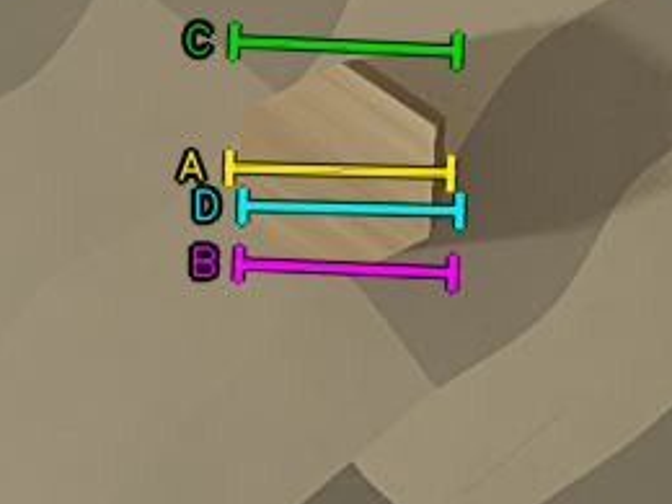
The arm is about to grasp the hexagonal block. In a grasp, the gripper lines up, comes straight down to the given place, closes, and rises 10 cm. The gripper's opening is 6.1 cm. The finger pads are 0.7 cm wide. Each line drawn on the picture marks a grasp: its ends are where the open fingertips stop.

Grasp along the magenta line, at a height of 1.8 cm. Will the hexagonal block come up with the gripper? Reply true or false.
false
